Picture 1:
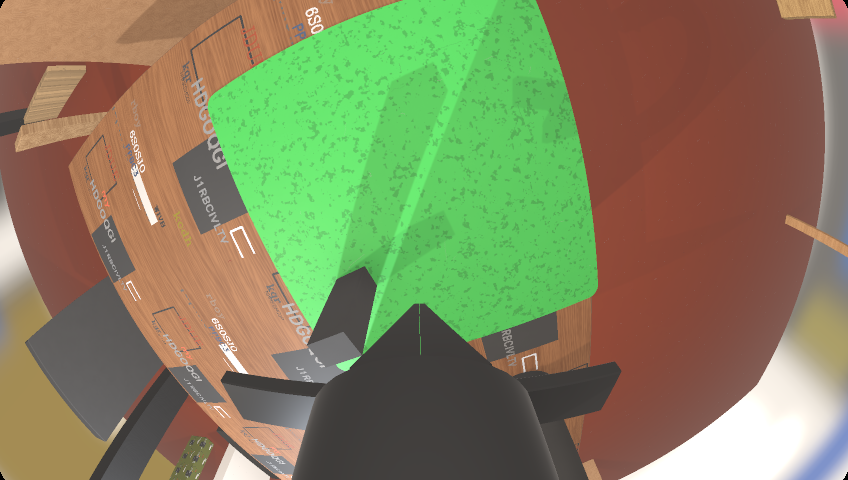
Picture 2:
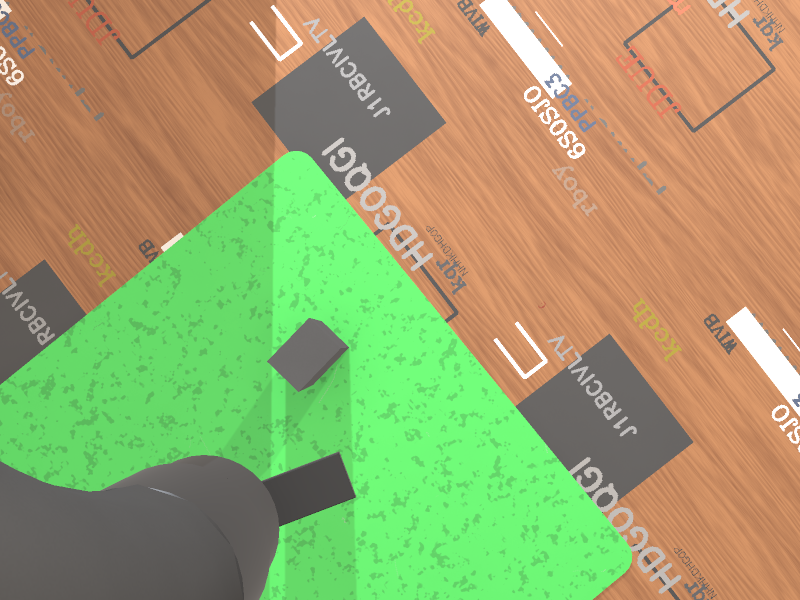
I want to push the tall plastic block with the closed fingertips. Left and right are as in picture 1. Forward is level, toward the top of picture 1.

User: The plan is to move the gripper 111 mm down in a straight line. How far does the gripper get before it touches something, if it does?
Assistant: All the way
